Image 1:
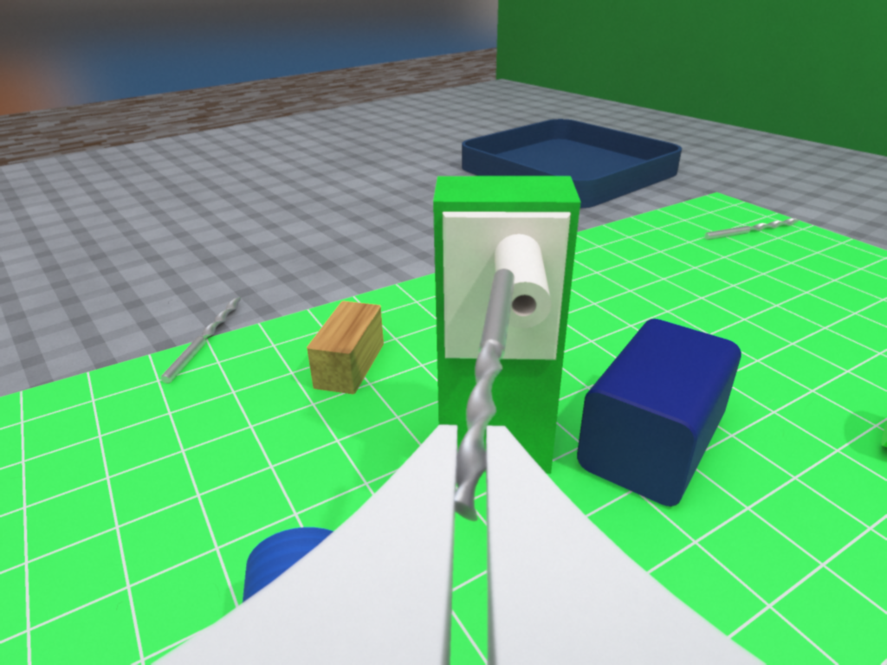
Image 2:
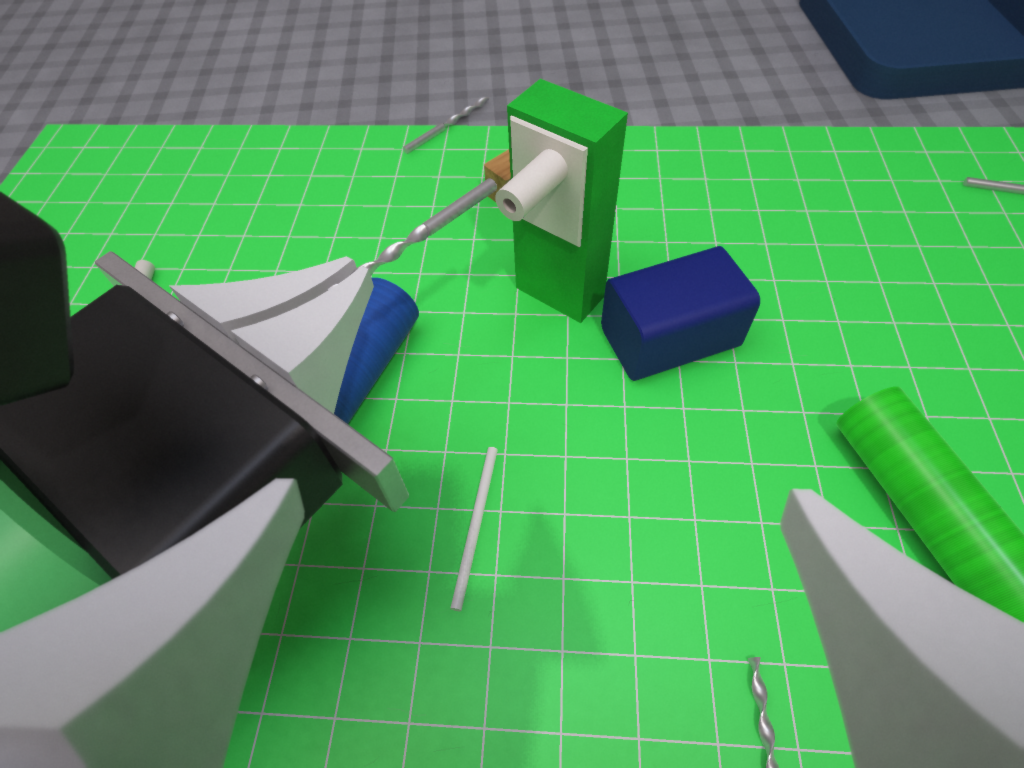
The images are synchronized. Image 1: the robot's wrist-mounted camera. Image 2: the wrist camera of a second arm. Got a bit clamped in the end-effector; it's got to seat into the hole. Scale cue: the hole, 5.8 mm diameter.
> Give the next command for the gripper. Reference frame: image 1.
Tilt the bit's tail end 6.3 degrees right, pivoting on its leading end. Shift the bit 4 mm right and 9 mm away from the camera. Then push it straight in.
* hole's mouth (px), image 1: [524, 305]
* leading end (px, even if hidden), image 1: [504, 277]
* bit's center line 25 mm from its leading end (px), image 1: [494, 336]
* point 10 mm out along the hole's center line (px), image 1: [526, 328]
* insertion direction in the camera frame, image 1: [0.04, -0.53, 0.85]
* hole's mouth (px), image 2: [509, 205]
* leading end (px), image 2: [492, 184]
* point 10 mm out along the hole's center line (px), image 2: [491, 222]
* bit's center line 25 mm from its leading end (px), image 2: [438, 221]
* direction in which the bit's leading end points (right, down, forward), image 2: [0.69, -0.61, 0.39]
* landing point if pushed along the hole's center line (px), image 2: [496, 180]
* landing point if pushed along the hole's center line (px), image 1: [504, 272]
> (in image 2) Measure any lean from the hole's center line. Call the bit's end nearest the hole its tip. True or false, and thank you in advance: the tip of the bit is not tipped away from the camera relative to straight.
True
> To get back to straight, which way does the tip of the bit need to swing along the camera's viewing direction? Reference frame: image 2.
Away from the camera
